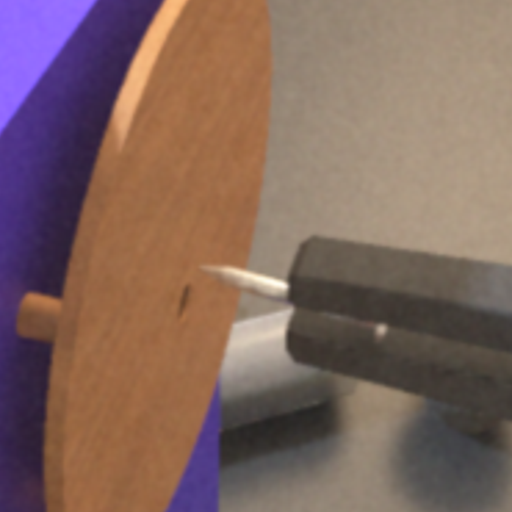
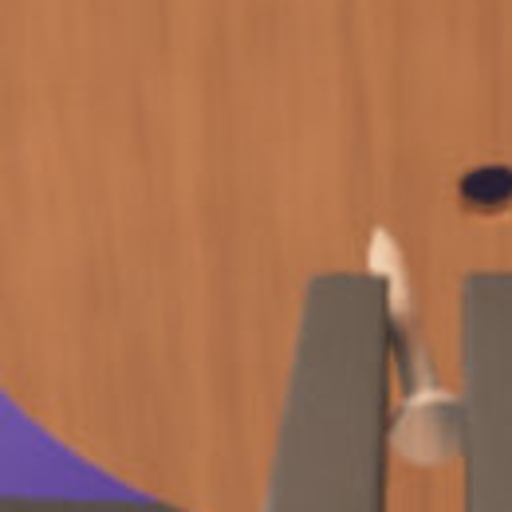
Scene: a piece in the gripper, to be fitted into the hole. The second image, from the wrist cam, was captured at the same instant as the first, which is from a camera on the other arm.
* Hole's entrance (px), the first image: [185, 303]
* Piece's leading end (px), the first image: [199, 268]
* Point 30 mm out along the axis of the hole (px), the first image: [386, 350]
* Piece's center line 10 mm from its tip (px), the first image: [268, 288]
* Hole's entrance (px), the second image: [491, 193]
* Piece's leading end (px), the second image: [379, 229]
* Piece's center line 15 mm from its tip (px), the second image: [407, 335]
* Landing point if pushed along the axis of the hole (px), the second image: [378, 210]
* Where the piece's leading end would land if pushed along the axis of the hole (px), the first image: [181, 264]
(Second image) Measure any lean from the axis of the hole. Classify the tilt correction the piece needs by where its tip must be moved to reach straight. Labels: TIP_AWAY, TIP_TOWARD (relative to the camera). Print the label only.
TIP_TOWARD
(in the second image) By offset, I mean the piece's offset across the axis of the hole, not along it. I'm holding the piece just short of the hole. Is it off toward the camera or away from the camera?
It's off away from the camera.
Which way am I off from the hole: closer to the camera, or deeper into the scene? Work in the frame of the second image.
Deeper into the scene.
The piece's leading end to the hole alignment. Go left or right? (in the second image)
Right
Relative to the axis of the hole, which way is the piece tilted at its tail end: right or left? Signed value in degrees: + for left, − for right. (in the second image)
-8
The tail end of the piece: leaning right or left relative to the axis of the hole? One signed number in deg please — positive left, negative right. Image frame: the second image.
-8
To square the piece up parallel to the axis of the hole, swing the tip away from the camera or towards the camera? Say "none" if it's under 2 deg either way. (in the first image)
Away
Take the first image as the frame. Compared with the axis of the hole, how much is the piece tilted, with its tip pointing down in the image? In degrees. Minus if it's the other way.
-3
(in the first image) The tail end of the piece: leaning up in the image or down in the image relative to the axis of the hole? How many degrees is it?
3 deg down
